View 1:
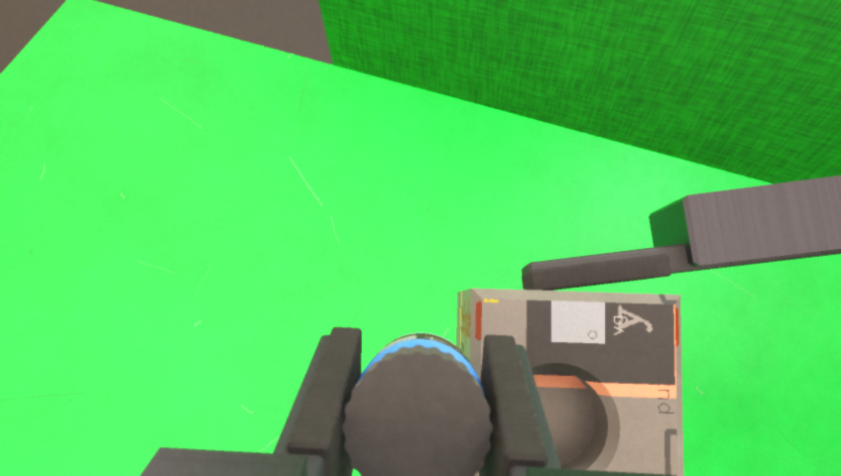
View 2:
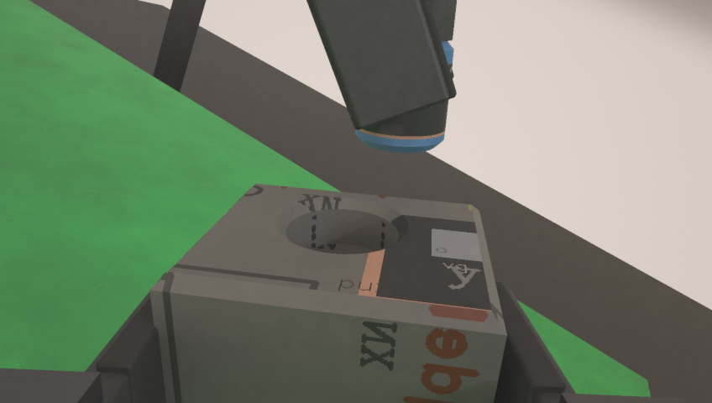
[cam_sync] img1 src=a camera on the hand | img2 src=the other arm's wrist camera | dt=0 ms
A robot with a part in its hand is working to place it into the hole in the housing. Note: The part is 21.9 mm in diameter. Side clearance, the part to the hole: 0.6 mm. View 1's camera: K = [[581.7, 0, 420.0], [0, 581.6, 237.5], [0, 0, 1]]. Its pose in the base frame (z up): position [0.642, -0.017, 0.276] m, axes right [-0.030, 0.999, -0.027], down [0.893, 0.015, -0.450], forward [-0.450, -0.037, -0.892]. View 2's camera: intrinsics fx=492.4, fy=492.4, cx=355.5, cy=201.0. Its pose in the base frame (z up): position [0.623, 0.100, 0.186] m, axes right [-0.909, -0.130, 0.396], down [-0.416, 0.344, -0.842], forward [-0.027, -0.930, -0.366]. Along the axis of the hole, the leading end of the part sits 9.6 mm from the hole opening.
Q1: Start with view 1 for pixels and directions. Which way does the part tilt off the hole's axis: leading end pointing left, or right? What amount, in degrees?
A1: 0°
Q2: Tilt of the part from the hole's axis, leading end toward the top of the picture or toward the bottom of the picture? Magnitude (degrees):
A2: 0°
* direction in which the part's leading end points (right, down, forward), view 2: [-0.04, 0.93, 0.37]
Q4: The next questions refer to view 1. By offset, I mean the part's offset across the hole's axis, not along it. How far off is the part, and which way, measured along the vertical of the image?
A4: 9.7 mm toward the top
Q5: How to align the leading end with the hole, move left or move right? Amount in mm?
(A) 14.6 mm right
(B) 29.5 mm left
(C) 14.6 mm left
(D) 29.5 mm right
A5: D
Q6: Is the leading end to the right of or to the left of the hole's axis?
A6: left
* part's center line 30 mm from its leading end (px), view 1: (418, 417)
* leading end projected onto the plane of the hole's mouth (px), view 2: (396, 178)
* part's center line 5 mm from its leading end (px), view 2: (400, 123)
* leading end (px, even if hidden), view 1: (420, 386)
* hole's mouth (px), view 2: (342, 222)
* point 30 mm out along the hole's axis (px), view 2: (349, 71)
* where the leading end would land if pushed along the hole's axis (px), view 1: (421, 380)
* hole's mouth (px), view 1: (557, 426)
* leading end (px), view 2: (399, 142)
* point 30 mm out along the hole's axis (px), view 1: (598, 465)
